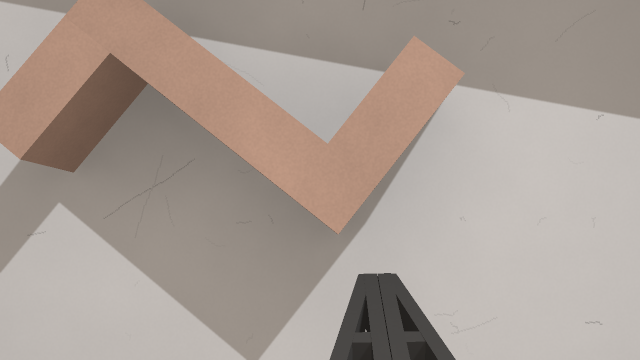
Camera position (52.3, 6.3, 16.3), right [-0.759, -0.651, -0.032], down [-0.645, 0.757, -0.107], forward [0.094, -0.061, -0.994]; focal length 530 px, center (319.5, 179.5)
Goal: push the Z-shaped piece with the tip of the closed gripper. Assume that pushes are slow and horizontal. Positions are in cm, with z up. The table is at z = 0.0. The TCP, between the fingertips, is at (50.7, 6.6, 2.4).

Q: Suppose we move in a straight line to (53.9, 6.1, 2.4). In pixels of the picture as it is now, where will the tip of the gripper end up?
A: (296, 195)

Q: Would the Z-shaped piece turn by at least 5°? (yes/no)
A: no
